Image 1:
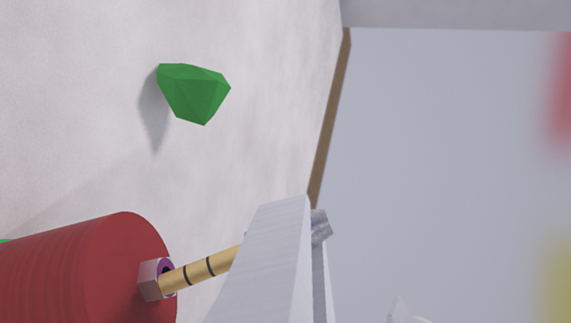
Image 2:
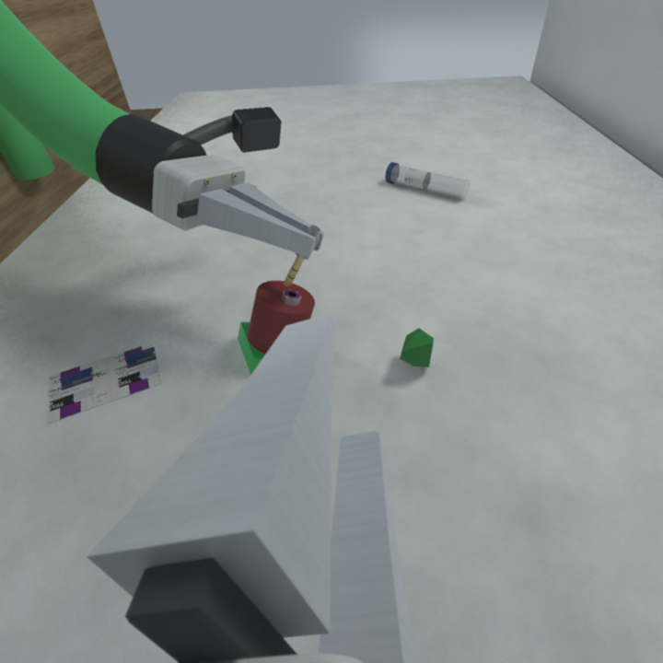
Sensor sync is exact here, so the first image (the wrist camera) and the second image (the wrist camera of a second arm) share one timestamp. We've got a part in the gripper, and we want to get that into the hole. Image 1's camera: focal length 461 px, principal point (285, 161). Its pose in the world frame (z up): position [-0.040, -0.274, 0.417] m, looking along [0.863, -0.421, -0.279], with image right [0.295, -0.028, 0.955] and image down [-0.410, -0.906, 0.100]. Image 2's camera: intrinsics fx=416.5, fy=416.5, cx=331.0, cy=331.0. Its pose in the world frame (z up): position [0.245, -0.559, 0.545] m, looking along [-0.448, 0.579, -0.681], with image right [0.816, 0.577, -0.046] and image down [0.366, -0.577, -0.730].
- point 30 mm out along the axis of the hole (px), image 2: (301, 261)
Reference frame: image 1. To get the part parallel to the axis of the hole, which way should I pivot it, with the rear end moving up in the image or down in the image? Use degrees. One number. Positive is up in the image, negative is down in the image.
-8.6
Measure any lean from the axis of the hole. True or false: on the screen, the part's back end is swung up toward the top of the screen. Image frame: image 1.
True
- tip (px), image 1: (160, 286)
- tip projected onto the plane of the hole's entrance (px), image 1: (152, 287)
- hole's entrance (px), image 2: (292, 294)
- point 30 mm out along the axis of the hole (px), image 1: (253, 258)
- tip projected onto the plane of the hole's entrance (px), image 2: (286, 287)
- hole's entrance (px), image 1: (167, 277)
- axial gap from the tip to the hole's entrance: 2.7 mm
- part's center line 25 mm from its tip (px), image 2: (299, 260)
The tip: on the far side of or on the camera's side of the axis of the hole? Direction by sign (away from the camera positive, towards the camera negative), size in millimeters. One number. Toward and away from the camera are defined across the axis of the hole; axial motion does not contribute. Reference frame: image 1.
-9.3
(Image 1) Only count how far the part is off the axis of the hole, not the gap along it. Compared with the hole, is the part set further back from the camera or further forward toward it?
Further forward
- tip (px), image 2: (286, 285)
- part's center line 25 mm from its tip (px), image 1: (236, 256)
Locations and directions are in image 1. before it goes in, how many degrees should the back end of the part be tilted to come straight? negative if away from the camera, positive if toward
+6.9°
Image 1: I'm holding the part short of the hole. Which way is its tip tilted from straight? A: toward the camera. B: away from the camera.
A
